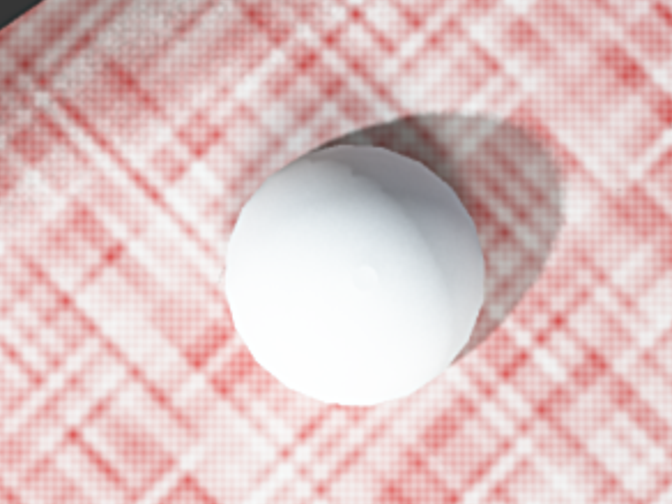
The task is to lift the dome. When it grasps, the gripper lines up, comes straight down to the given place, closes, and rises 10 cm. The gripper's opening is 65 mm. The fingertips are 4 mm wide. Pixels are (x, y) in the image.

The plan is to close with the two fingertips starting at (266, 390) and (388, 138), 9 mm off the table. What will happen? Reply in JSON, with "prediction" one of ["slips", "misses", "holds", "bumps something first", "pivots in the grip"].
{"prediction": "holds"}
